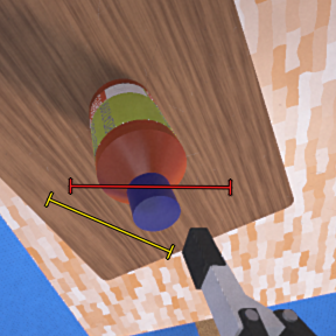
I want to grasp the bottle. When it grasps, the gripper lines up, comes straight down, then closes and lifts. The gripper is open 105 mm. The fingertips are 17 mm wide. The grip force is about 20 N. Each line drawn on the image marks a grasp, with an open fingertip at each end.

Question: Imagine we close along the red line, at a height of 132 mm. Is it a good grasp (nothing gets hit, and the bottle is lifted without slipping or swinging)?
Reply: Yes
